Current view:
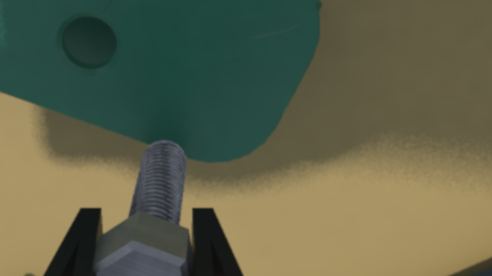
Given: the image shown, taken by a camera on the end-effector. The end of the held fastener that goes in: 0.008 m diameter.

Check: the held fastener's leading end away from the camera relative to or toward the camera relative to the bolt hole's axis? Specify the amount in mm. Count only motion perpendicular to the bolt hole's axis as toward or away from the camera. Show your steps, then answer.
Tip at (164, 158), bolt hole at (88, 45)
Gap along the axis ≈ 3.0 mm
Pushed straight in, it lands at (165, 150)
Its miss has a component of 87.6 px away from the camera
Scale that way ≈ 5.2 px/mm
Offset = 87.6 / 5.2 = 16.8 mm
Answer: Away, 16.8 mm
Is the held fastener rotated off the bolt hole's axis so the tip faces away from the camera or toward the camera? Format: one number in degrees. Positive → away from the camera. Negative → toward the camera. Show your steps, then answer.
Tip at (164, 158)
30 mm back along its center line: (147, 258)
If it were straight, that would be at (156, 264)
The difference has a component of 3.5 px toward the camera
At about 5.75 px/mm, that's 3.5 / 5.75 = 0.6 mm
Its tail end leans asin(0.6 / 30) = 1° that way, so its tip points away from the camera
Answer: +1
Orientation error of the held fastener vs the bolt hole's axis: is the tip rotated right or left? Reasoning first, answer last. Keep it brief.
Tip at (164, 158)
30 mm back along its center line: (147, 258)
If it were straight, that would be at (156, 264)
The difference has a component of 10.8 px left
At about 7.2 px/mm, that's 10.8 / 7.2 = 1.5 mm
Its tail end leans asin(1.5 / 30) = 3° that way, so its tip points right
Answer: Right
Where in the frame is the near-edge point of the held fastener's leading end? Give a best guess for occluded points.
(169, 140)
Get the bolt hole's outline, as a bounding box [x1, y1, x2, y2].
[61, 18, 116, 71]
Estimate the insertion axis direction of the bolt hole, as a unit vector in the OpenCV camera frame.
[0.03, -0.49, 0.87]
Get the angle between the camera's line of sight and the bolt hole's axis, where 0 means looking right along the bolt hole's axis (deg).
21°
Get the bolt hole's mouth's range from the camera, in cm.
11.3 cm
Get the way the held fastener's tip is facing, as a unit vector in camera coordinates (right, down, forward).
[0.08, -0.47, 0.88]
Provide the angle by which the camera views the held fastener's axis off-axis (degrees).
28°
